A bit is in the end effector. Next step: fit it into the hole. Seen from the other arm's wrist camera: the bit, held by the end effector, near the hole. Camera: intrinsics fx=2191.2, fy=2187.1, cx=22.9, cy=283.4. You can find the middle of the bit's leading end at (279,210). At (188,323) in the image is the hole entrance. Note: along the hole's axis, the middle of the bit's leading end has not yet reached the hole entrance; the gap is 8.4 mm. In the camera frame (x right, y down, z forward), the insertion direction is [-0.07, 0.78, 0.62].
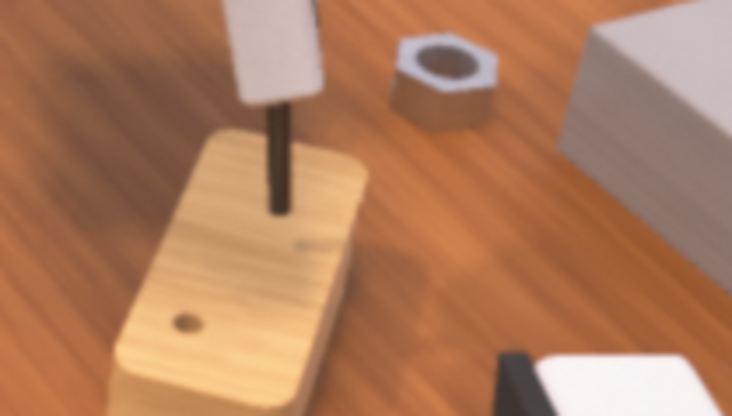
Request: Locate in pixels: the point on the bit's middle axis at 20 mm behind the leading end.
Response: (278,121)
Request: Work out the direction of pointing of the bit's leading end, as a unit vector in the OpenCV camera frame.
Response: [0.10, 0.66, 0.75]
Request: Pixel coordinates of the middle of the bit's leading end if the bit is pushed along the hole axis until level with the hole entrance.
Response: (272,251)
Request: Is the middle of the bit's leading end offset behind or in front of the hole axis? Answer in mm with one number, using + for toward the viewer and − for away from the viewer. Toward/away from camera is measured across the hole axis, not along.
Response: -22
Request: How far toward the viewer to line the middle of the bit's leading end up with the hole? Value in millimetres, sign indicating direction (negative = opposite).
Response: 22
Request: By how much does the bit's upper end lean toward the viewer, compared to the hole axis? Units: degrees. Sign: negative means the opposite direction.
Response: 12
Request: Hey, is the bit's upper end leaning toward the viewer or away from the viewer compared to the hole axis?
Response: toward
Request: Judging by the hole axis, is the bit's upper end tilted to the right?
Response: no
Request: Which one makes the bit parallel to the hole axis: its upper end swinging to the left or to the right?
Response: right
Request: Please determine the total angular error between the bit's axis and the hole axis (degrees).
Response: 14°
